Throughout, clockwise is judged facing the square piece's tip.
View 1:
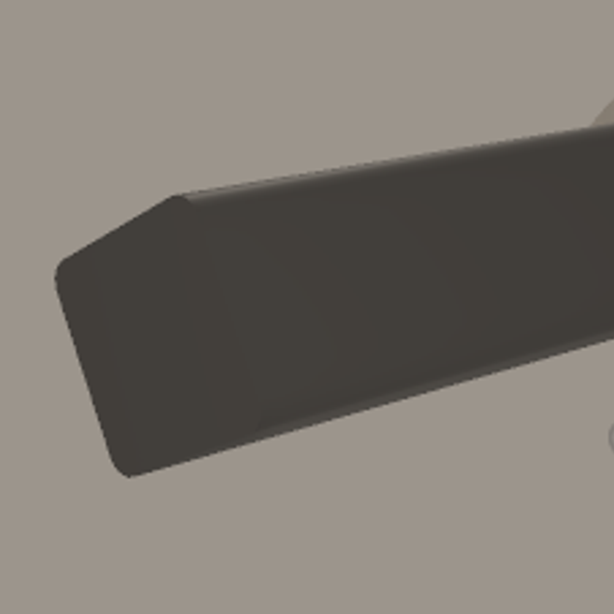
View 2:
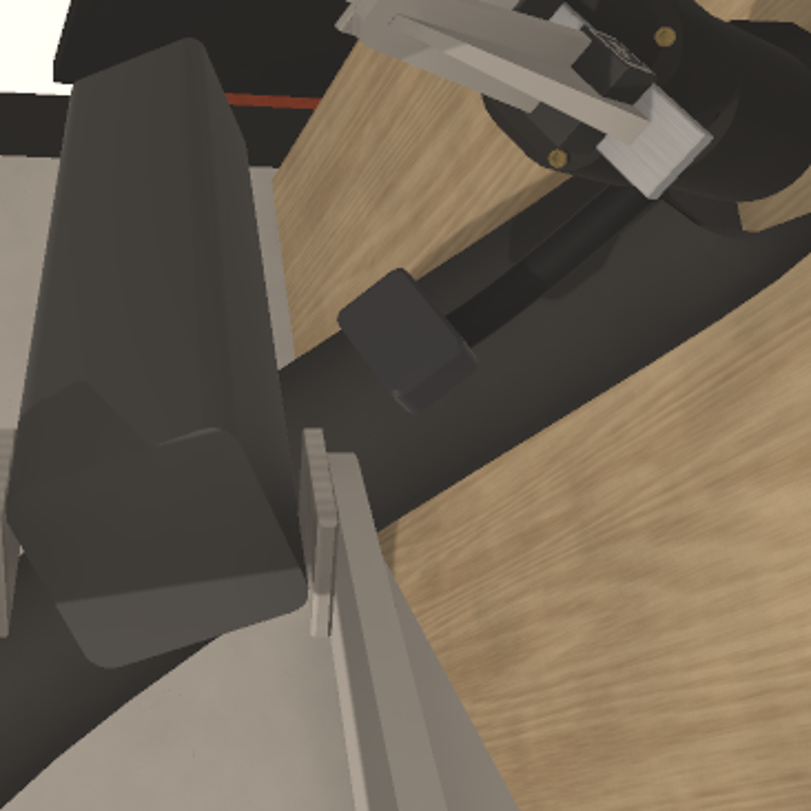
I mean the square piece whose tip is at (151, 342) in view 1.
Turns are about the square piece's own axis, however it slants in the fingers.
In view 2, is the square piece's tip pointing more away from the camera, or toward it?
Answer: Away
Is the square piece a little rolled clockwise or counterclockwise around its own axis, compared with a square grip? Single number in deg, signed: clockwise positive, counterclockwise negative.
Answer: 23
